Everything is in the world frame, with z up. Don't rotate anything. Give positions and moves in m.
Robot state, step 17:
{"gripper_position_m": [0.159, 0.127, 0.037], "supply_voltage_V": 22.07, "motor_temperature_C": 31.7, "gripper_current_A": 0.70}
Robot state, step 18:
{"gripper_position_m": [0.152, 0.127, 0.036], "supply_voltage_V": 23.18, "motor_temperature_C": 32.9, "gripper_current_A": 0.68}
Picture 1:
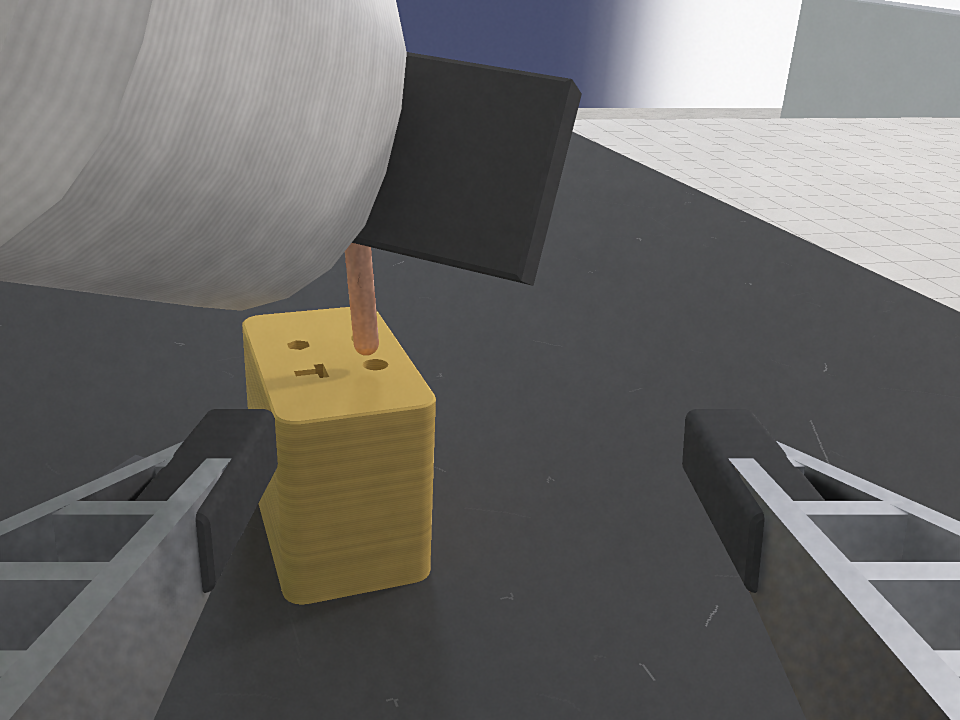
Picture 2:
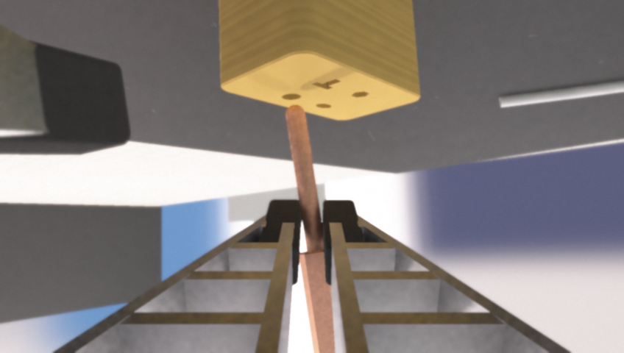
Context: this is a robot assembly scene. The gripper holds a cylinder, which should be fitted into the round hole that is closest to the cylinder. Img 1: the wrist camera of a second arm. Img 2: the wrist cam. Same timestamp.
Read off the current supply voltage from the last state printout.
23.18 V
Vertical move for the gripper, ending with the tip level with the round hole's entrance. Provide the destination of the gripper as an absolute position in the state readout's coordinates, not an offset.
[0.152, 0.127, 0.033]
